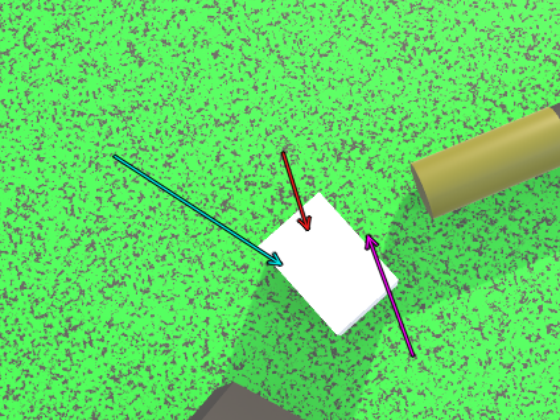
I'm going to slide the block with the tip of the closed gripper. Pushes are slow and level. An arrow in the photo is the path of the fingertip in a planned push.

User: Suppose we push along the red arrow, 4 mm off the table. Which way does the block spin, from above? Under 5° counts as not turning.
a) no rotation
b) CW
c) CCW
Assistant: a
